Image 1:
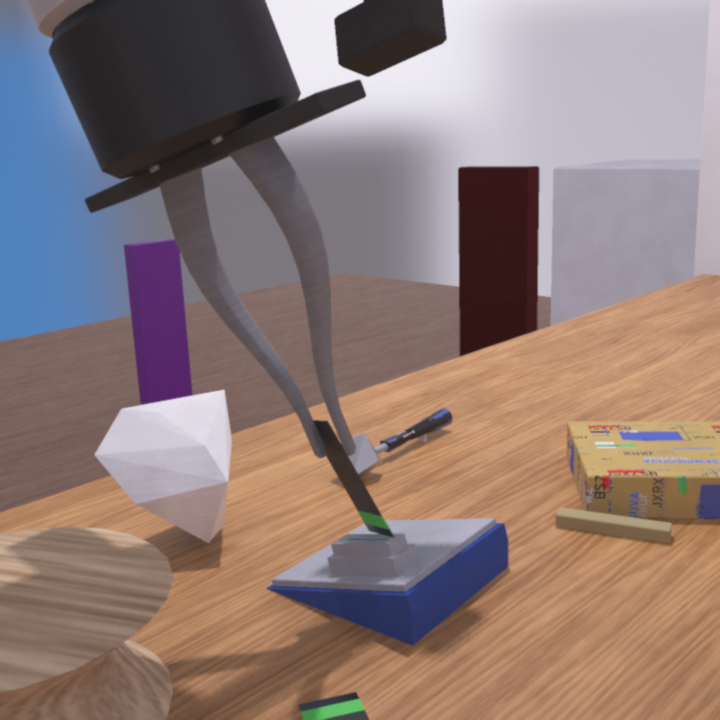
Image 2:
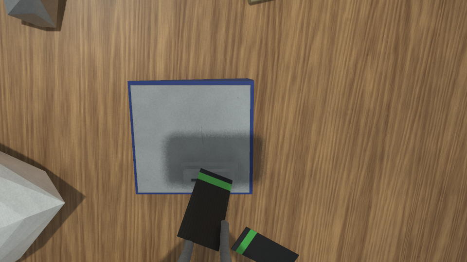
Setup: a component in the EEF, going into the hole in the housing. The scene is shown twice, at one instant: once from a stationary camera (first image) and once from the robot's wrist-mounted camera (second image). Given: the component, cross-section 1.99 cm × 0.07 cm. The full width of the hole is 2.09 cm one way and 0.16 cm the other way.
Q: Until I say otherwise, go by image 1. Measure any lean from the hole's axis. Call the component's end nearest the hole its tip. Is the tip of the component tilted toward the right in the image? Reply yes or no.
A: yes
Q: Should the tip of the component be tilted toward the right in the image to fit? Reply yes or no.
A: no
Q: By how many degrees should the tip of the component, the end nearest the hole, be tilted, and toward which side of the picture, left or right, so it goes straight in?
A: 15° to the left
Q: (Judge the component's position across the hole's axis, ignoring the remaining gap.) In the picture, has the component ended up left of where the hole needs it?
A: No
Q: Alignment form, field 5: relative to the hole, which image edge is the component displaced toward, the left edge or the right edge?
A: Right edge
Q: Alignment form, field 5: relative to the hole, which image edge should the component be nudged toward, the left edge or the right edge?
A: Left edge
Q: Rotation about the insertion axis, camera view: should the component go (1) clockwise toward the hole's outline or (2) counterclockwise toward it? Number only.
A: 2
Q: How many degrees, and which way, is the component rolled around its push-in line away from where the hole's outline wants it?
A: 22° clockwise.
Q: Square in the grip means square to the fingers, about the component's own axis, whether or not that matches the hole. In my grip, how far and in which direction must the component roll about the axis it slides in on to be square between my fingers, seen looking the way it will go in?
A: 22° counterclockwise
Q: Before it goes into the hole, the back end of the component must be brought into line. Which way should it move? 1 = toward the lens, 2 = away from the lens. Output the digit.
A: 2
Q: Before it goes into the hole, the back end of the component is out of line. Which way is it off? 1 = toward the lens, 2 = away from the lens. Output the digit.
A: 1
